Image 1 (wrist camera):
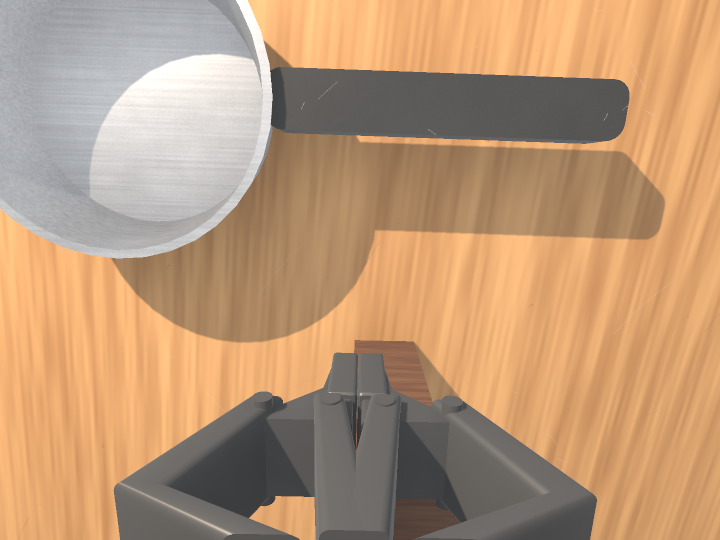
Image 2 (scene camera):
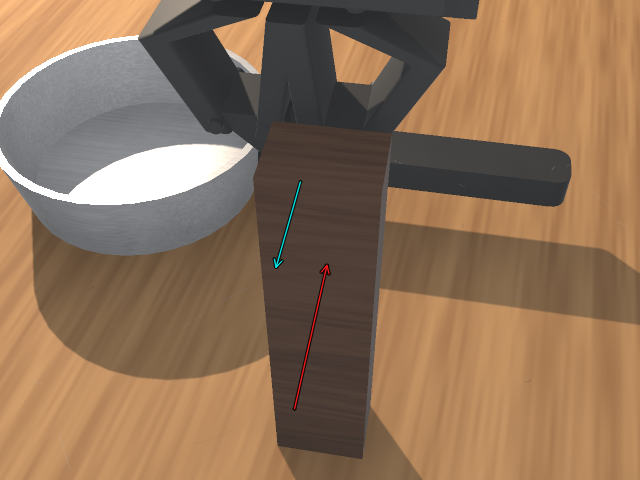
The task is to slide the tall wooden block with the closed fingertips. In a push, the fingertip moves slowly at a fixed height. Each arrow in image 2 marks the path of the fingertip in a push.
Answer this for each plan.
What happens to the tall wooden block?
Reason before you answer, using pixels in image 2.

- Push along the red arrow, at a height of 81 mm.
Center of mass: (324, 317)
Path: (294, 409) to (326, 265)
The push is 81 mm up, and the edge of the base is 11 mm past the center of mass.
Tipping takes table friction over about 0.1, and most tables have more.
Answer: It starts to tip over.
